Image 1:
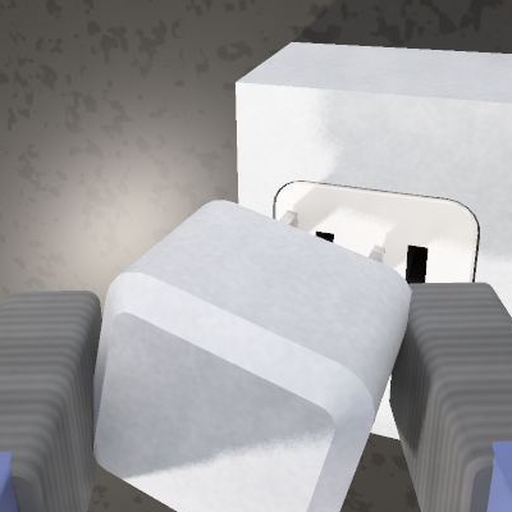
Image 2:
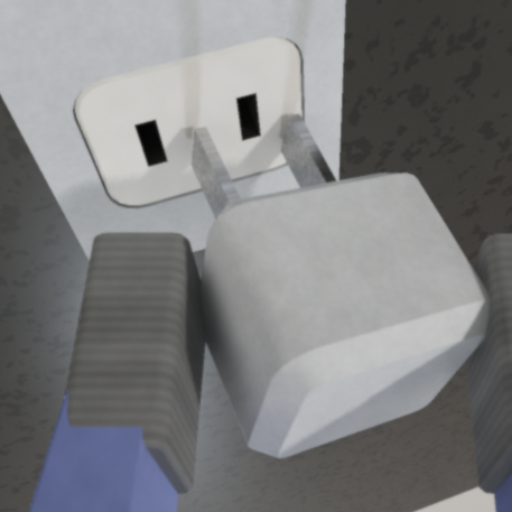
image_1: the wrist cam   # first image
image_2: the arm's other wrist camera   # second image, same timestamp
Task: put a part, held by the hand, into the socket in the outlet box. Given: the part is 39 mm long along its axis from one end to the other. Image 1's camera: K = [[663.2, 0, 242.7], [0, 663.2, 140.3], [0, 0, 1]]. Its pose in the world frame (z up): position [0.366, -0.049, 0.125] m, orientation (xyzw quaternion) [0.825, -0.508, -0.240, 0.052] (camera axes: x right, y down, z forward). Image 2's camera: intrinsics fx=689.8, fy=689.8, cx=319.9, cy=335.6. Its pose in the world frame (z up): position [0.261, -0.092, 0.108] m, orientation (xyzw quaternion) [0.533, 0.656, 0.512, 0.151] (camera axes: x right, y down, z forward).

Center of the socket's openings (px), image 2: (200, 130)
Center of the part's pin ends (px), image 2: (244, 137)

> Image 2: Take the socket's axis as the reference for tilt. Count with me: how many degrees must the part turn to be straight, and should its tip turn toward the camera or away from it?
3 degrees, away from the camera.

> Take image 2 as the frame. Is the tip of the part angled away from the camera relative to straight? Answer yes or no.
no

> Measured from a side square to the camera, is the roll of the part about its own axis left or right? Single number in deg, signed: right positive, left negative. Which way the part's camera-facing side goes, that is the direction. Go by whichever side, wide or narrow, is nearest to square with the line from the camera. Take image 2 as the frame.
27
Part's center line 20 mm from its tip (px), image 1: (279, 323)
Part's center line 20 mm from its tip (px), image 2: (305, 258)
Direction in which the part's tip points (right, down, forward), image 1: [0.40, -0.29, 0.87]
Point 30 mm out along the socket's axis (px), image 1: (315, 413)

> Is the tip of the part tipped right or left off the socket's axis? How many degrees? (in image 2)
3° left

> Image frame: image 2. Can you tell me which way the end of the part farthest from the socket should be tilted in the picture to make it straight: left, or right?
Left

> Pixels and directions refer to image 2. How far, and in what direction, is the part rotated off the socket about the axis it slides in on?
13 degrees clockwise
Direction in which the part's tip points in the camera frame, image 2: [-0.40, -0.83, 0.39]
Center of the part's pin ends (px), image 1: (330, 246)
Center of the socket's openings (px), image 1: (368, 263)
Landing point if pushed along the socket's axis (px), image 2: (242, 132)

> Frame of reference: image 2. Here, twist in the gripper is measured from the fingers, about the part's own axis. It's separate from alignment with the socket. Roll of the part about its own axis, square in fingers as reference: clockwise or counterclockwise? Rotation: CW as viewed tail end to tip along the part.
Clockwise
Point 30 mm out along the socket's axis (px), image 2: (277, 327)

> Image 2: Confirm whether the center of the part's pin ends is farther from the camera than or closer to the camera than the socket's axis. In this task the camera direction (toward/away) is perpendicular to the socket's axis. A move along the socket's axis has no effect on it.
Farther

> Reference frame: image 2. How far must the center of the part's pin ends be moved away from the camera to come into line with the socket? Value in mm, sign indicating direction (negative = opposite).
-2.9
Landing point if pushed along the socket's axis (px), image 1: (332, 243)
